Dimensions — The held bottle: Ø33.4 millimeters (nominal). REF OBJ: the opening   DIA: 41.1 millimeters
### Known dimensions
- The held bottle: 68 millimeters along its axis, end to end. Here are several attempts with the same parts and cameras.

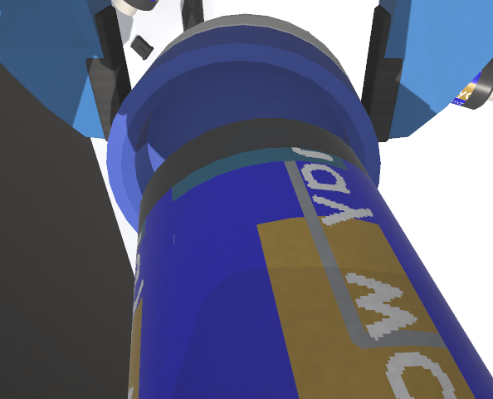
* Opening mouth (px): (244, 183)
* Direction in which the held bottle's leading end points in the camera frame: [-0.19, -0.66, 0.73]
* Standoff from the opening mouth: 15 mm

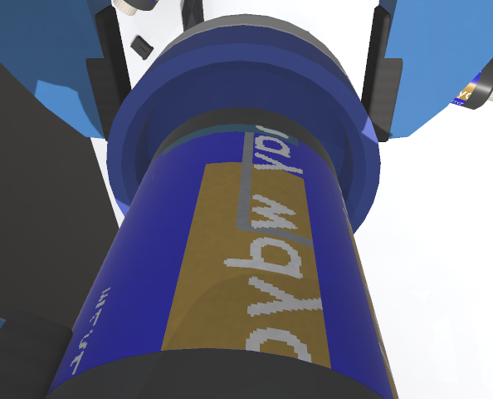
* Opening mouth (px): (244, 183)
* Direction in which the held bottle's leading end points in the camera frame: [0.00, -0.57, 0.82]
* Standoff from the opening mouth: 2 mm

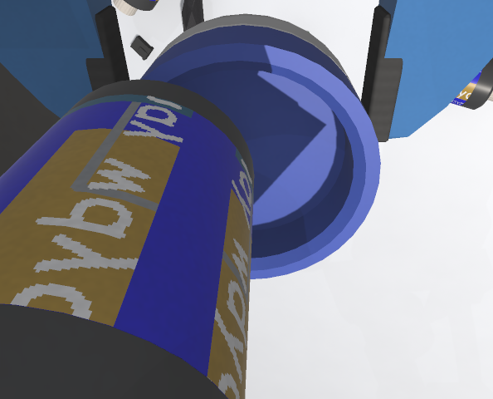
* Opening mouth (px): (244, 183)
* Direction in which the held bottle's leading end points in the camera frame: [0.00, -0.57, 0.82]
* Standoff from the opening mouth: 2 mm

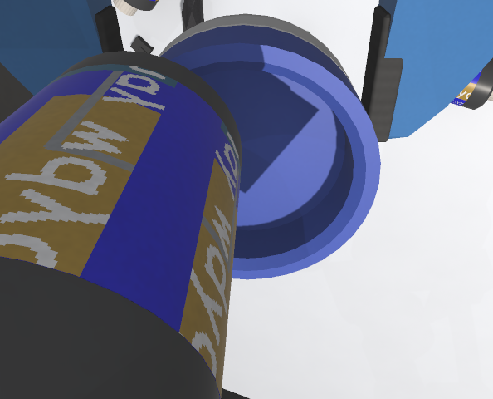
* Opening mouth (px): (244, 183)
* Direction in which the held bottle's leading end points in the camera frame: [0.00, -0.58, 0.81]
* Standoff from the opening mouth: 0 mm

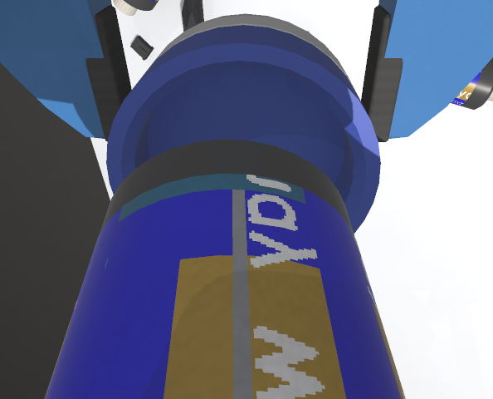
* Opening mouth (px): (244, 183)
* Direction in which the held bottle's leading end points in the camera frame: [-0.06, -0.66, 0.75]
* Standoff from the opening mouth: 18 mm

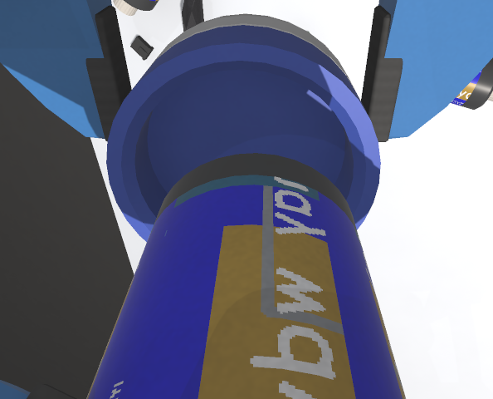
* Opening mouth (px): (244, 183)
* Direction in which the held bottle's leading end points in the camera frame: [0.01, -0.56, 0.83]
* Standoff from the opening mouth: 9 mm

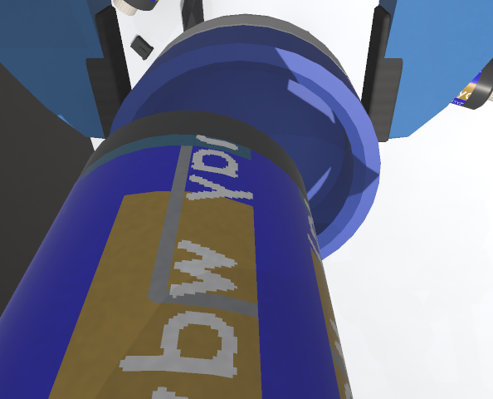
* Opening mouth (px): (244, 183)
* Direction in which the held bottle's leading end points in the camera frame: [-0.05, -0.60, 0.80]
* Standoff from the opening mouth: 13 mm

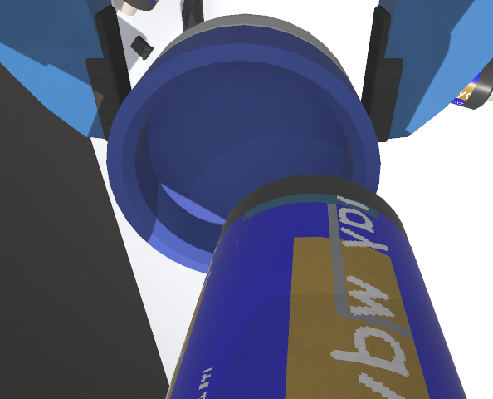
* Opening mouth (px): (244, 183)
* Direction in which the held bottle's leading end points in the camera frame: [0.09, -0.49, 0.87]
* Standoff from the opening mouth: 8 mm
